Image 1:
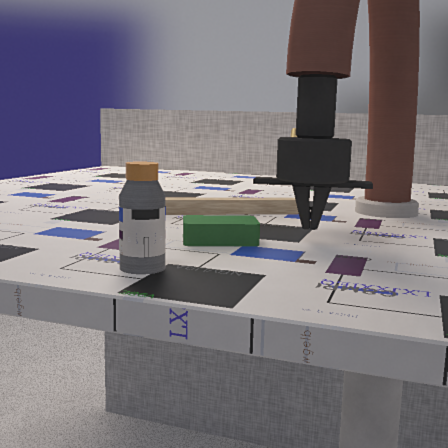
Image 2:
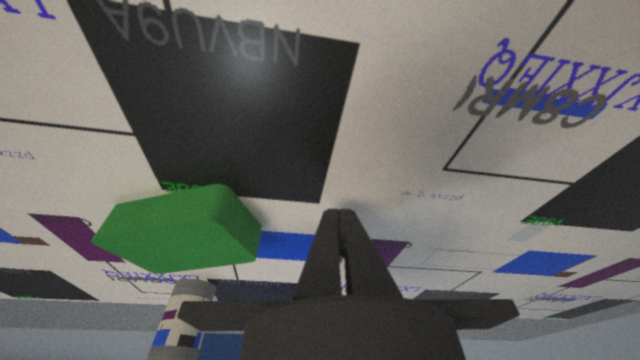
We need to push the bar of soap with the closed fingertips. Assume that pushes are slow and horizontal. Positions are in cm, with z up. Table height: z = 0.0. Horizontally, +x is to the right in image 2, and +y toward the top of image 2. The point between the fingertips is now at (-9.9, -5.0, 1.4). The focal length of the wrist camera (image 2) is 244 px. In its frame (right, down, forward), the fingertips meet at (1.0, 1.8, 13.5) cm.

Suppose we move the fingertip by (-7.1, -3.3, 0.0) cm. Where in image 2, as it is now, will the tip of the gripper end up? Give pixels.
(226, 242)

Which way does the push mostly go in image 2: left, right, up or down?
left

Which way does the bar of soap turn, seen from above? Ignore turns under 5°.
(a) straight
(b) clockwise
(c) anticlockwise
b

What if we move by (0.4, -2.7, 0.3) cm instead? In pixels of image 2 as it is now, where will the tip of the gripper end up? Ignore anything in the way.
(342, 241)
